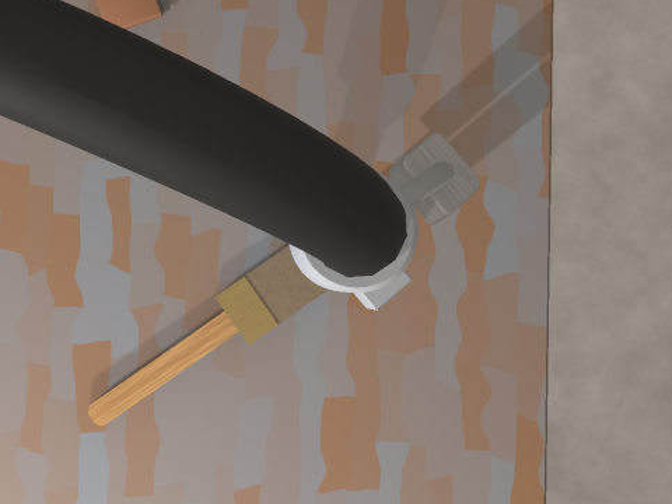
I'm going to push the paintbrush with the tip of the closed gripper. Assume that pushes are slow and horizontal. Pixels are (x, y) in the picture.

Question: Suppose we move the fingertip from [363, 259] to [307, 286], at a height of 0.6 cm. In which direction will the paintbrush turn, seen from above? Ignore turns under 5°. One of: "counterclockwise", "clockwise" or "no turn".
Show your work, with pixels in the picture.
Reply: In the picture, it goes mostly left.
The center of mass is at [224, 326].
The push's line passes through the center of mass.
Pushing left, through the center of mass, slides it with almost no turn.
Answer: no turn
